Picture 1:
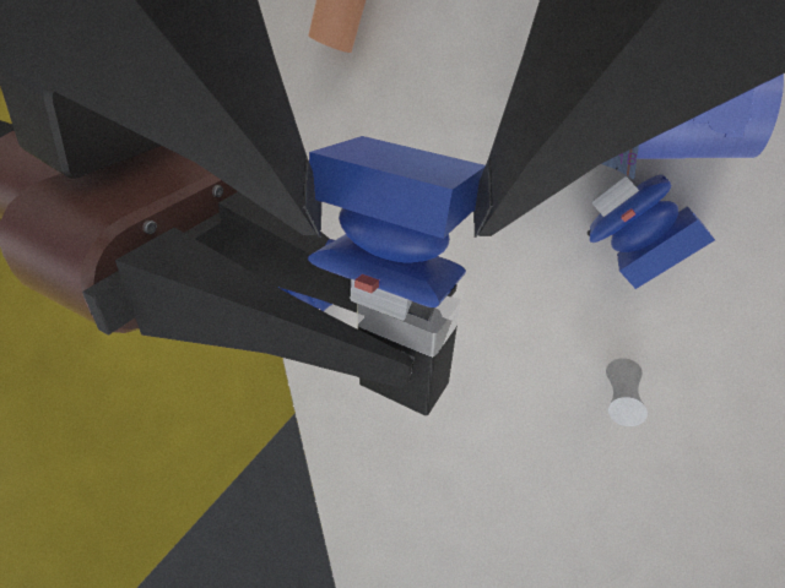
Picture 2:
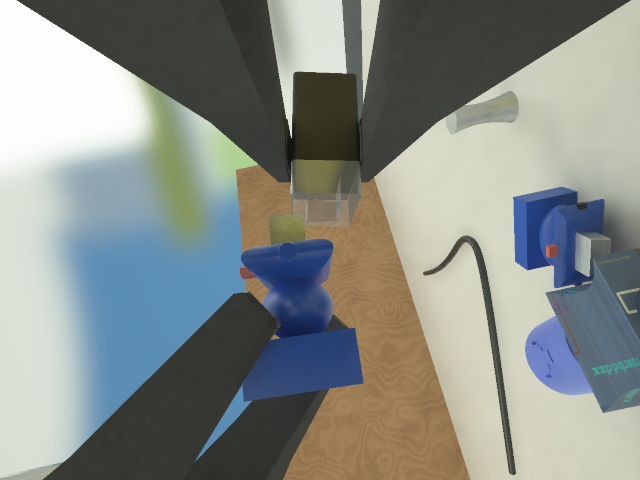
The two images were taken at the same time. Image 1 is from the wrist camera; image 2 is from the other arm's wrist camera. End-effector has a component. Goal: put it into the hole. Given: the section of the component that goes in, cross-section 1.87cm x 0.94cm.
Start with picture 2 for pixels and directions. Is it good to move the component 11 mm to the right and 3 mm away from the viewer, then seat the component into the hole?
No. Swing the component's rear end 7.7° to the left, pivoting on its tip. Twist it 2.8° clockwise, as seen from its rear end. Then make that move, and push it straight in.
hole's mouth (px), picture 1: (409, 301)
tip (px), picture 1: (383, 304)
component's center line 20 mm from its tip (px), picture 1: (390, 246)
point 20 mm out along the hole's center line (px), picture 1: (412, 250)
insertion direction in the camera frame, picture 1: [-0.03, 0.80, 0.61]
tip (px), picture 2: (287, 223)
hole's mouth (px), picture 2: (323, 211)
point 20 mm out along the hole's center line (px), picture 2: (323, 274)
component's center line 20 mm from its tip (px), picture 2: (295, 289)
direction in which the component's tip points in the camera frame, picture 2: [-0.14, -0.96, 0.26]
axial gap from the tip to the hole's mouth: 5 mm
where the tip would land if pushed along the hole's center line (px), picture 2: (287, 207)
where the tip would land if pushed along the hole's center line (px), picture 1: (383, 316)
